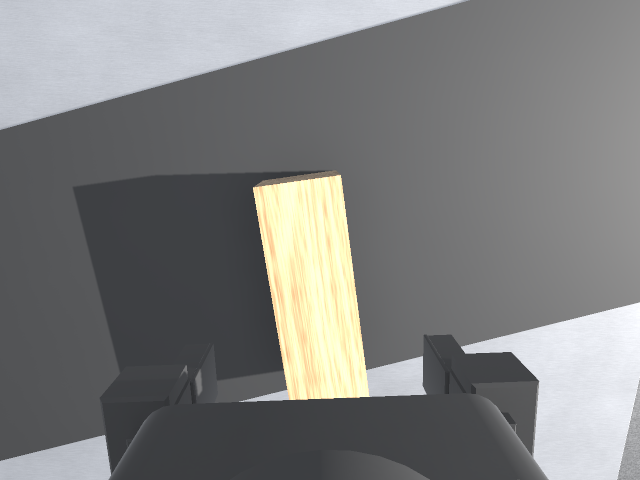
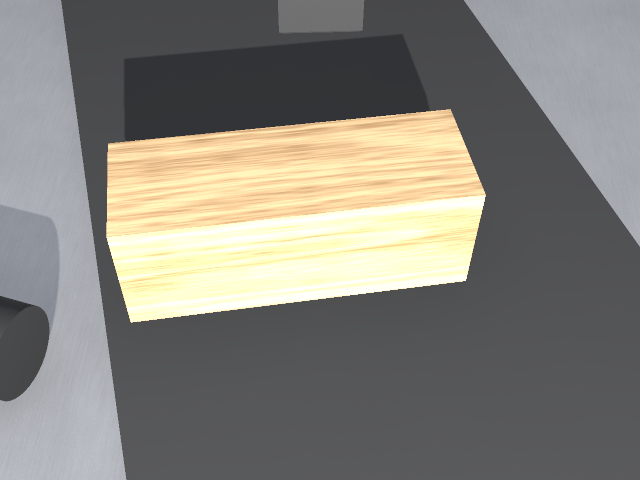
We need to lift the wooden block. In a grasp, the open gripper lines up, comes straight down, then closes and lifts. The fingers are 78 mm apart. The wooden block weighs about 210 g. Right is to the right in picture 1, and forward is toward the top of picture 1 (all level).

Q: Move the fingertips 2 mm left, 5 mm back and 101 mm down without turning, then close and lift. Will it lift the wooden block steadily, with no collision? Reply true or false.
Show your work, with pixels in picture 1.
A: Open fingertips: [249, 294] and [378, 289]
Their height above the table: 46 mm
Way in: clear.
The fingers overlap it by 6 mm from their tips.
Width at the pads: 51 mm
Once gripped, the pads press on it about 5° from head-on.
Weight: about 210 g
Center of mass: [314, 284], 2 mm horizontally from the middle of where it's gripped
The pads can hold that.
Answer: true

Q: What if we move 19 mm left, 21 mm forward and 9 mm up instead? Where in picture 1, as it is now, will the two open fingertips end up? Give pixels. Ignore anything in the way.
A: [153, 326] and [377, 318]

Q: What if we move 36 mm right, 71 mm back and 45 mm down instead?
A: [311, 451] and [463, 444]
